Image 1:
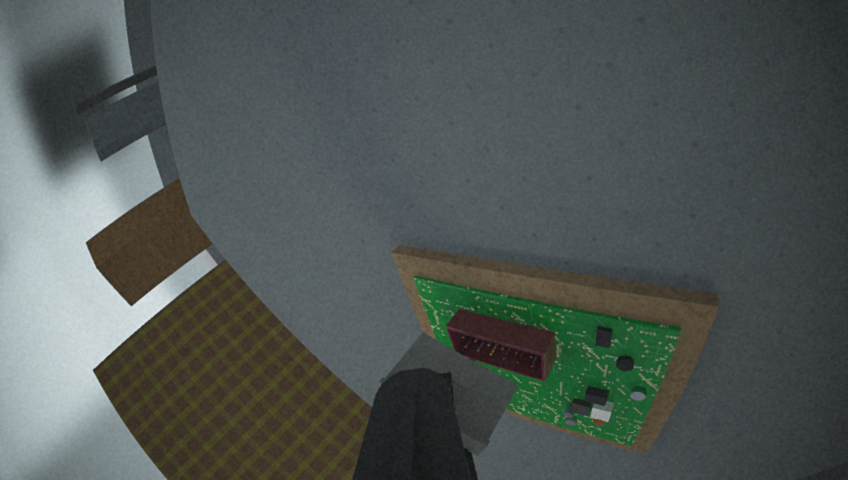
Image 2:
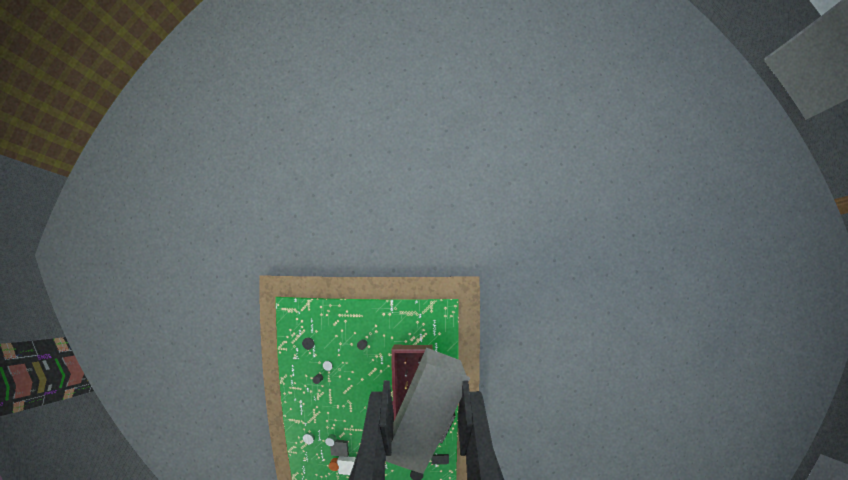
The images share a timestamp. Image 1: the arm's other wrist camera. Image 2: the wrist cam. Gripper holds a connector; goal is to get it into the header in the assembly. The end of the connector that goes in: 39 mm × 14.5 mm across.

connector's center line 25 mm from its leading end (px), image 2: [425, 422]

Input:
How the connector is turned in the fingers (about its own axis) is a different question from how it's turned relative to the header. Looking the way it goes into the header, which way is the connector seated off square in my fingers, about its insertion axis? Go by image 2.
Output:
Clockwise
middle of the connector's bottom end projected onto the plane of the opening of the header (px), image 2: [425, 386]
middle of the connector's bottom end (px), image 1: [466, 367]
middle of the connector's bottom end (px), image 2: [424, 396]
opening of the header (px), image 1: [494, 354]
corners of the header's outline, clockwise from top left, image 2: [394, 352], [429, 352], [430, 434], [396, 434]

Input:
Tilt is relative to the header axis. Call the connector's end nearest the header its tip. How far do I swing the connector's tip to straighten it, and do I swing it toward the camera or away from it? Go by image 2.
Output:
2°, away from the camera

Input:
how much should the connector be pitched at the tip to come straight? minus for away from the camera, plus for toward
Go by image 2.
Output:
-2°
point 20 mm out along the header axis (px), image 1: [469, 394]
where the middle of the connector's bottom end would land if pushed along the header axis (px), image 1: [482, 342]
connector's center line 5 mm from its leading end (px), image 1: [459, 377]

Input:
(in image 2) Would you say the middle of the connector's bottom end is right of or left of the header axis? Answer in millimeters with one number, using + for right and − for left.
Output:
5

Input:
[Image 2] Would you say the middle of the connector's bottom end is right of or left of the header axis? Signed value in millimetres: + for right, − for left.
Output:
5
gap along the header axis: 13 mm

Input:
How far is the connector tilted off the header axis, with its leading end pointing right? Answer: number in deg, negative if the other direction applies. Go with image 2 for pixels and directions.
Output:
-1
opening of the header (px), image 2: [412, 395]

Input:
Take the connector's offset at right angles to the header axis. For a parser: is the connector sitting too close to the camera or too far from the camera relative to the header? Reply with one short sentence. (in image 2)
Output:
It is too close to the camera.

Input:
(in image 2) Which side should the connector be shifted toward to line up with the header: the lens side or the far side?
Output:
the far side
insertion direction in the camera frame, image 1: [0.56, -0.54, 0.62]
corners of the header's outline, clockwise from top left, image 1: [448, 329], [541, 355], [542, 379], [456, 352]
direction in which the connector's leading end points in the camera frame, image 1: [0.54, -0.53, 0.65]

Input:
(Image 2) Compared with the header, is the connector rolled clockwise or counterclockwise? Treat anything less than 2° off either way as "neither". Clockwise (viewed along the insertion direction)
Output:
clockwise

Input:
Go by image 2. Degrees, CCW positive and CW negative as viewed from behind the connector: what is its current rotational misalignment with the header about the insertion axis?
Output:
-23°
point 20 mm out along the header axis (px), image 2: [410, 412]
